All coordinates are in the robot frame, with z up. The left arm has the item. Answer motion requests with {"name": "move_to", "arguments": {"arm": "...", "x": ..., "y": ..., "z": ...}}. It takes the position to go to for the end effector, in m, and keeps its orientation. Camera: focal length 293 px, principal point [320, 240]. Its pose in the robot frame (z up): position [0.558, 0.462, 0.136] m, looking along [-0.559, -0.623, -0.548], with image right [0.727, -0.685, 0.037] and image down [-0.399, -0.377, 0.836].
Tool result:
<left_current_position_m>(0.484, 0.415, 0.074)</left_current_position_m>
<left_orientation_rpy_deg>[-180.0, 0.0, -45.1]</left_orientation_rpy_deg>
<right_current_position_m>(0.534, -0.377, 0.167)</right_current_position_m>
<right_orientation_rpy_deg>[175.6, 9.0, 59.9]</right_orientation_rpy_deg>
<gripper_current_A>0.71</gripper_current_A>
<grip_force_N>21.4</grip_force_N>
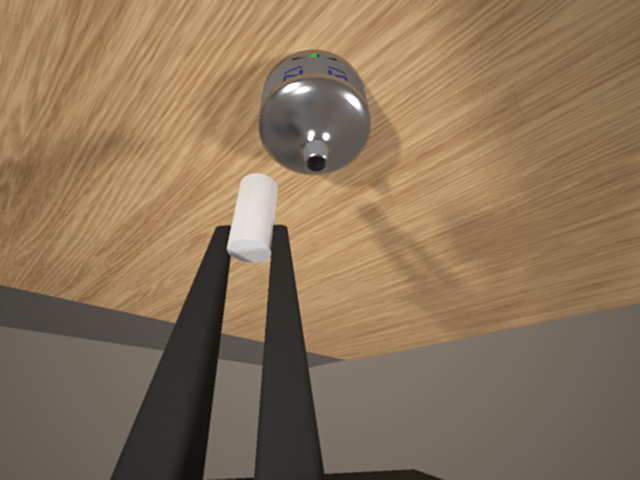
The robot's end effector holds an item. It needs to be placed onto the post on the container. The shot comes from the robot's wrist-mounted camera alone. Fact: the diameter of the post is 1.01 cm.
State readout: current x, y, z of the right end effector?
(0.534, -0.377, 0.167)

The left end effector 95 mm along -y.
{"name": "move_to", "arguments": {"arm": "left", "x": 0.484, "y": 0.320, "z": 0.074}}

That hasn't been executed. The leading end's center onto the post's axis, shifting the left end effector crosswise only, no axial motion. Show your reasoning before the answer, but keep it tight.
Now at (0.484, 0.415, 0.074)
Move by (0.016, -0.016, 0.000)
x: 0.484 + 0.016 = 0.500
y: 0.415 - 0.016 = 0.399
z: 0.074 + 0.000 = 0.074
Final answer: {"name": "move_to", "arguments": {"arm": "left", "x": 0.500, "y": 0.399, "z": 0.074}}
